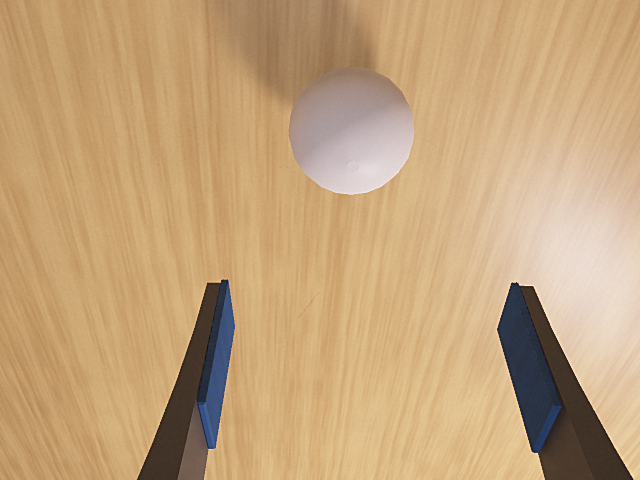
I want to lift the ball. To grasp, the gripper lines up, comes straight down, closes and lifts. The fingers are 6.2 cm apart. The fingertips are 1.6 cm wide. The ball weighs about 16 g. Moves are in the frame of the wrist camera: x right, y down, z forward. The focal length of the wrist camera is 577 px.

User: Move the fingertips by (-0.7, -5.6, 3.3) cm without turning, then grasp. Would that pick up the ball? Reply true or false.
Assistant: true

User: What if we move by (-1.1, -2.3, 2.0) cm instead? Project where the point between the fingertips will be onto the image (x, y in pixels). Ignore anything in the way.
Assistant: (318, 207)

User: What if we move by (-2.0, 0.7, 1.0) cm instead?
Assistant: (281, 327)
